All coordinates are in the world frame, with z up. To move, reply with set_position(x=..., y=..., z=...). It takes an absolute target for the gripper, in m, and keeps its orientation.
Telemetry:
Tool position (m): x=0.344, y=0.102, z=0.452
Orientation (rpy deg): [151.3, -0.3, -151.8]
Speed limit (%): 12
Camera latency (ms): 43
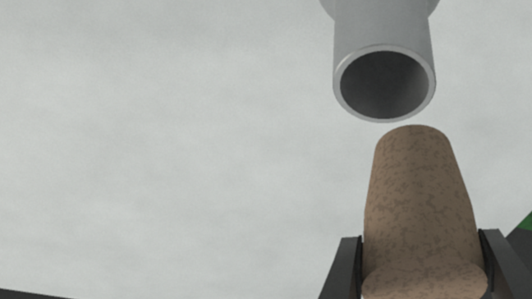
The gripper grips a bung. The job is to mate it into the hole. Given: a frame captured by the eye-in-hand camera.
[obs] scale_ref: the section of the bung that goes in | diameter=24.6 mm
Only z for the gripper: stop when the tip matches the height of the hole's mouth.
set_position(x=0.344, y=0.102, z=0.422)
